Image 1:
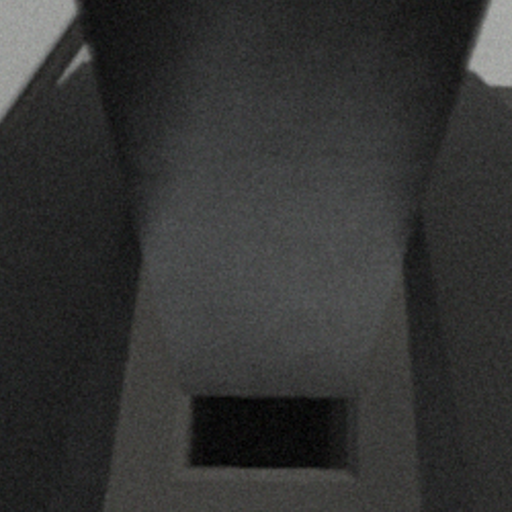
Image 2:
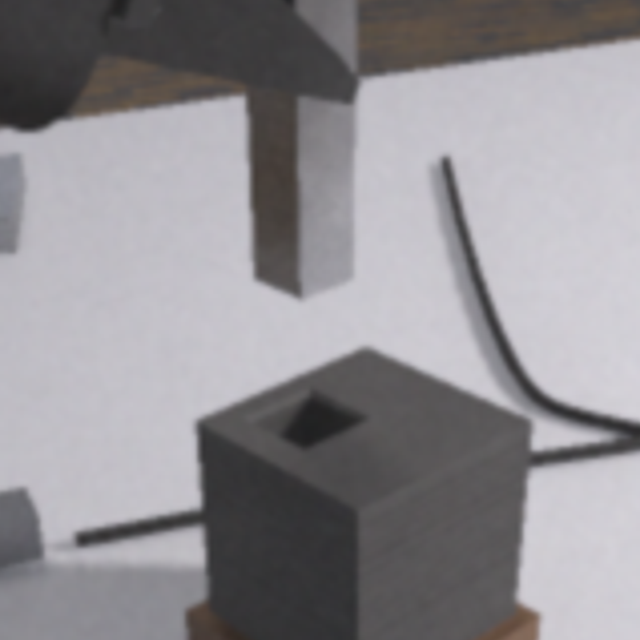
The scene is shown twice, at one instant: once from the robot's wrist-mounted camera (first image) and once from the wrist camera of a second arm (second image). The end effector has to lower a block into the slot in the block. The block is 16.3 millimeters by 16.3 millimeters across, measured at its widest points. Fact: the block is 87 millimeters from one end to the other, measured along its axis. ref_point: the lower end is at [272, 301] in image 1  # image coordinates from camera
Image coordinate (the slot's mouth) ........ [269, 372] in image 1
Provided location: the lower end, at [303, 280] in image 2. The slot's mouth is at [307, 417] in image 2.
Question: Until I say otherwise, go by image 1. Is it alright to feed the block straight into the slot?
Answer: Yes. It's lined up and straight, so guide it straight in.
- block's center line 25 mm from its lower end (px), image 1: [274, 222]
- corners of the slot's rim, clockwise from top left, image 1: [197, 285], [346, 288], [347, 468], [182, 466]
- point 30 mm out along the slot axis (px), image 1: [271, 311]
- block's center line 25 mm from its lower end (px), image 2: [301, 171]
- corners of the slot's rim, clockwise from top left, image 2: [250, 417], [309, 391], [364, 418], [304, 446]
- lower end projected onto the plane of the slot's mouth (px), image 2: [306, 418]
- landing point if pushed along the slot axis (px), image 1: [269, 376]
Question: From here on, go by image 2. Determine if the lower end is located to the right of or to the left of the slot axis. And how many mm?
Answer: left, 0.2 mm
